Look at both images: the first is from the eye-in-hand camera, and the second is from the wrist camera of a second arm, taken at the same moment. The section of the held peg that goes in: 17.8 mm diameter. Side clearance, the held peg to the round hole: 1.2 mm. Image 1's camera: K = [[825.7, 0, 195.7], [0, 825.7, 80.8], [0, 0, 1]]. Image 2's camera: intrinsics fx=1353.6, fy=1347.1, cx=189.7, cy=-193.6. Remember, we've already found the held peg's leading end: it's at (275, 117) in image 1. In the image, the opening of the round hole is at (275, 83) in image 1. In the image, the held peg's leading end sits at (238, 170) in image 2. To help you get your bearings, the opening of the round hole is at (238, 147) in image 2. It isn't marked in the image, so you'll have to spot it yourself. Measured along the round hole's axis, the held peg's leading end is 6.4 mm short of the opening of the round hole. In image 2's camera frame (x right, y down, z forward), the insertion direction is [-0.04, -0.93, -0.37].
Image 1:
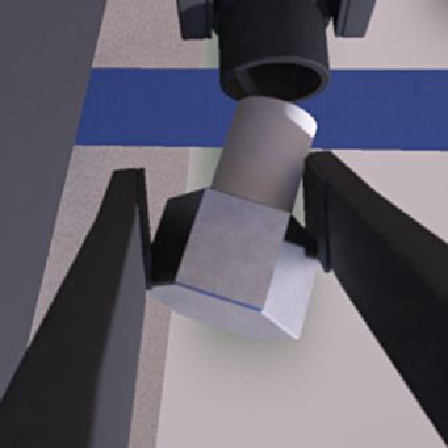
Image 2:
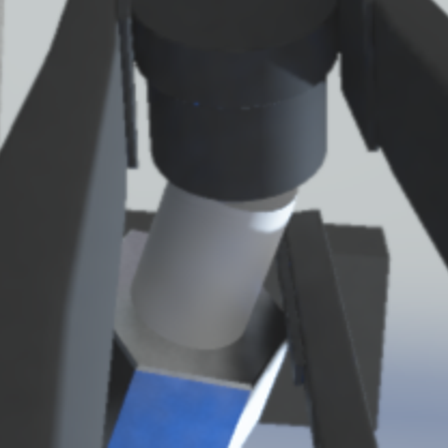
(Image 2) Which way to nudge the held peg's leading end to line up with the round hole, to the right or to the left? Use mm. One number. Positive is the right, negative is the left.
0.2
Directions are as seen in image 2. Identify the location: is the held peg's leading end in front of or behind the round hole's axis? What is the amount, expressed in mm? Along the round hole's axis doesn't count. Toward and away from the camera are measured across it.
3.5 mm behind
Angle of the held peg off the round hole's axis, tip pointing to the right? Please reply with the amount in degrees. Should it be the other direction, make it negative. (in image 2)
19
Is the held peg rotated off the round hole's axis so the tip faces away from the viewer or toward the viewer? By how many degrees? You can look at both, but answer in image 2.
1° away
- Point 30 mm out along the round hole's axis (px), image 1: (283, 217)
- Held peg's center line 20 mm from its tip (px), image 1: (250, 201)
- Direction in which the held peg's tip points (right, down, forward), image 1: [0.30, -0.85, 0.42]
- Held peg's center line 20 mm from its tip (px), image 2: (197, 280)
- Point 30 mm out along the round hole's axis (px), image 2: (243, 319)
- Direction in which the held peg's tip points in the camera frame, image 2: [0.28, -0.90, -0.34]
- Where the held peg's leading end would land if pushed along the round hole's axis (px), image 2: (236, 132)
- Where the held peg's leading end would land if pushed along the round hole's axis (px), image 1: (274, 90)
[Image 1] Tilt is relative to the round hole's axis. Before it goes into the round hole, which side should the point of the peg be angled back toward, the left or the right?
It should be angled back toward the left.
